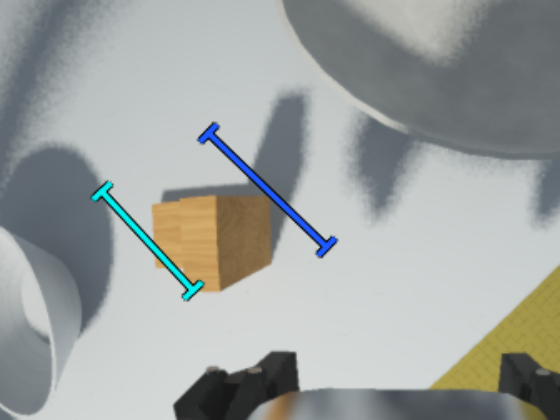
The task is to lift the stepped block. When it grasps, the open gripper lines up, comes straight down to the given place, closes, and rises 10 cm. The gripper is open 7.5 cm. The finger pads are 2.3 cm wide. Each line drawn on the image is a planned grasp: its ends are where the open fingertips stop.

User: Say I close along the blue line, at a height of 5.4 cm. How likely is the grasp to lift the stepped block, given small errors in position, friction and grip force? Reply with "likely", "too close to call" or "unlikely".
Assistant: unlikely
